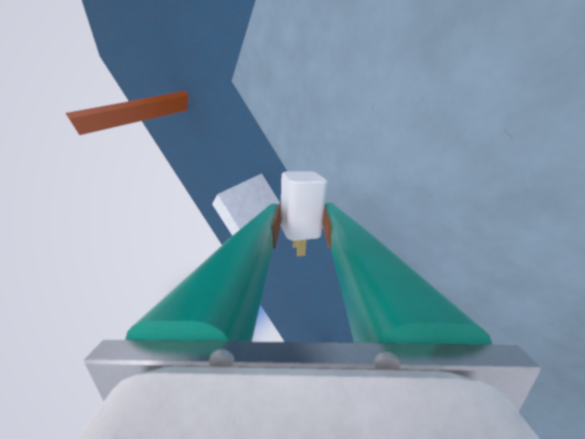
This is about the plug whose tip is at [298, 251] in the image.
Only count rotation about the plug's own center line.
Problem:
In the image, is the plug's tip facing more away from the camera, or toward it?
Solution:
Away

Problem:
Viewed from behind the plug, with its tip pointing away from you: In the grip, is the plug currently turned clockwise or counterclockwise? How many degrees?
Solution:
Counterclockwise, 16.9 degrees
